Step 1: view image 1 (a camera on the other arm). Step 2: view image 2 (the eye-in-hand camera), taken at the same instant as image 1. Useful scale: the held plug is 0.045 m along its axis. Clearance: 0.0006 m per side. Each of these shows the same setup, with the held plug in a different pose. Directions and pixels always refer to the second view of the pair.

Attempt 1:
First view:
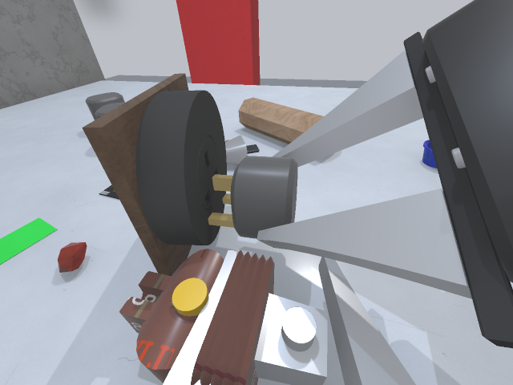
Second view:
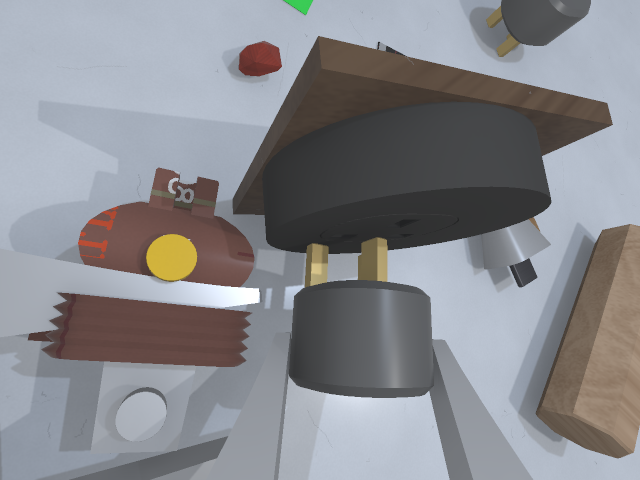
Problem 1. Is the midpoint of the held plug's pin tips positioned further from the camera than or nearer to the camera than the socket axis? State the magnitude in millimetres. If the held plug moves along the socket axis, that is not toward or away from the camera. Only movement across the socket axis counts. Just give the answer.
Further, 8.8 mm
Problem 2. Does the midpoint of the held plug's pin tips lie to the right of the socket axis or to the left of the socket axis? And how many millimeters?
Left, 9.5 mm
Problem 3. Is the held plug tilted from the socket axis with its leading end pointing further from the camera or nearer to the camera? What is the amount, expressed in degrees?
Further, 7.1°
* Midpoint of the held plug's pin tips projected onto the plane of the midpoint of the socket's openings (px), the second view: [359, 238]
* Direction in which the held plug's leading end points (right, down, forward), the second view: [0.04, -0.96, 0.28]

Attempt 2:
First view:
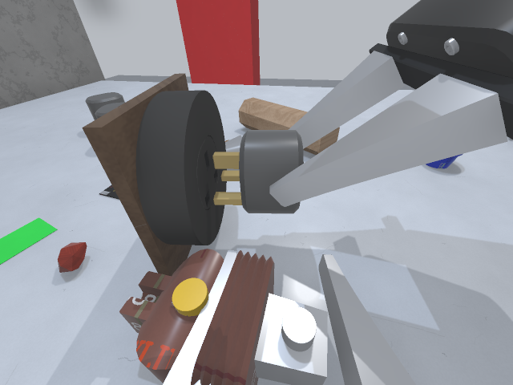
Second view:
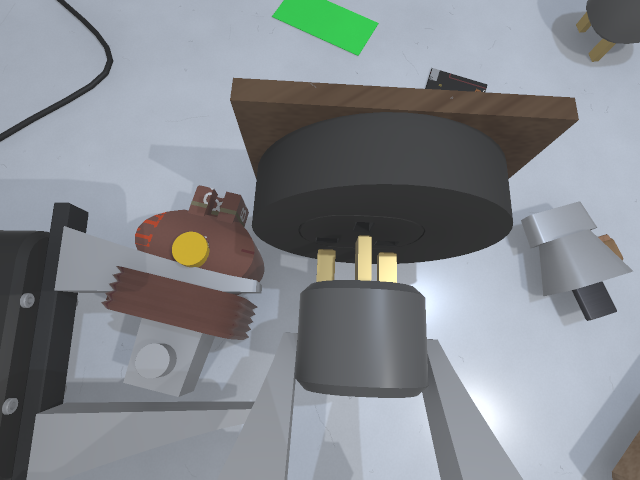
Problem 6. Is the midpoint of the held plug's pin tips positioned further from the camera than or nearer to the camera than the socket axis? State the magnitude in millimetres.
0.0 mm
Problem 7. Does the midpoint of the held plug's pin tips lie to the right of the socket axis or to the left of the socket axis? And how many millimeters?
0.0 mm
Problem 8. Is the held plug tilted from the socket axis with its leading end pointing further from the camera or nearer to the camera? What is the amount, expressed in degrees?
0.0°
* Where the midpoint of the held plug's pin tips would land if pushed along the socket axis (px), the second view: [360, 234]
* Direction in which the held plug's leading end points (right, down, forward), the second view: [0.04, -0.96, 0.28]

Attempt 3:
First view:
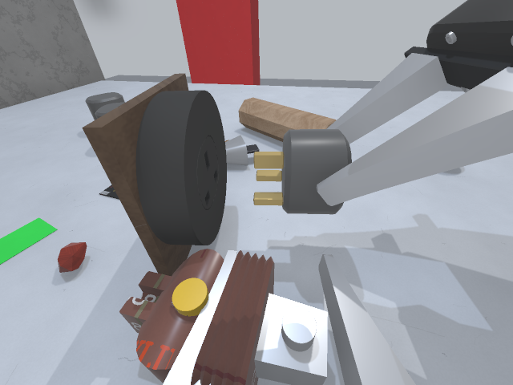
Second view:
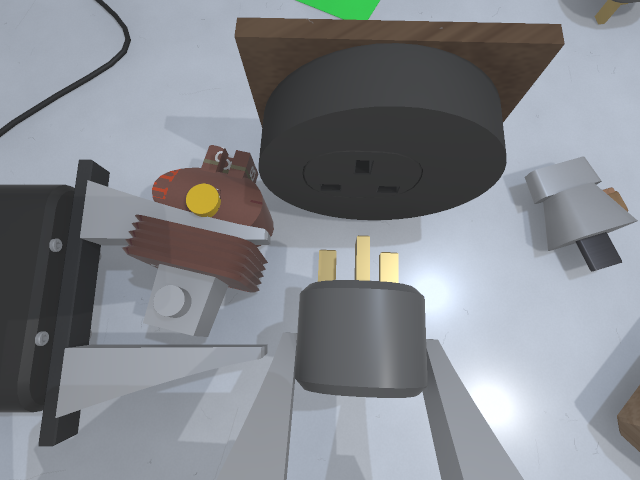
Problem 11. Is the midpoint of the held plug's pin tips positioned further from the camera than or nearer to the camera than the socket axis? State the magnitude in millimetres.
Nearer, 0.2 mm
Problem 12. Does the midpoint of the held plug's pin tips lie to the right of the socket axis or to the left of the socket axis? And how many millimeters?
0.0 mm
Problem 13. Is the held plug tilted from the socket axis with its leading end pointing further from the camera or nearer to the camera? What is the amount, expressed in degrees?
0.0°
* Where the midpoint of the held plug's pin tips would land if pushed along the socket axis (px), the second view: [361, 177]
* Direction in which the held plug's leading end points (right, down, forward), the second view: [0.04, -0.96, 0.28]
